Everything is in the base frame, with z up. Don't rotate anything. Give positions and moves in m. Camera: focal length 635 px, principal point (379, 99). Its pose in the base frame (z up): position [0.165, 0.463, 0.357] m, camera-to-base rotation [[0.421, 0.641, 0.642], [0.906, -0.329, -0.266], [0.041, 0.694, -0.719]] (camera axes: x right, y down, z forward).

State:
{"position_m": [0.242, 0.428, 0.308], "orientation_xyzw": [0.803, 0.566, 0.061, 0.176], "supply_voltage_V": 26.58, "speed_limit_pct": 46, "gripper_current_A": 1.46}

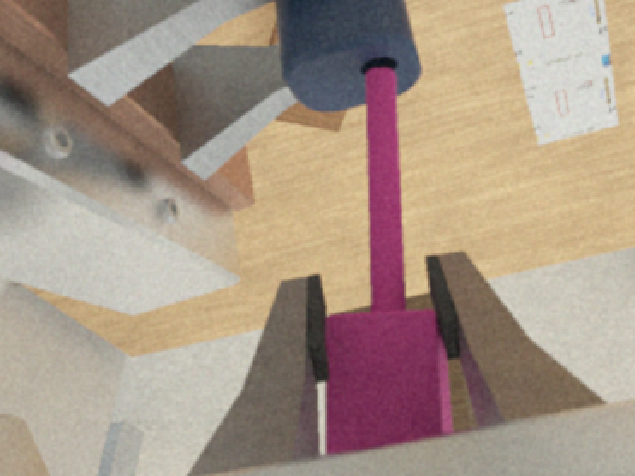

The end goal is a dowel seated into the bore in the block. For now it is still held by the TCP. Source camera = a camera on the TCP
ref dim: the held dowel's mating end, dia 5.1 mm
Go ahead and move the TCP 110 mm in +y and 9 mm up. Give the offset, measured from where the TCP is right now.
[0.000, 0.110, 0.009]

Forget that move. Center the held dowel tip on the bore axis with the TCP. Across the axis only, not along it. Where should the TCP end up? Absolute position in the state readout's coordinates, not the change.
[0.241, 0.428, 0.308]
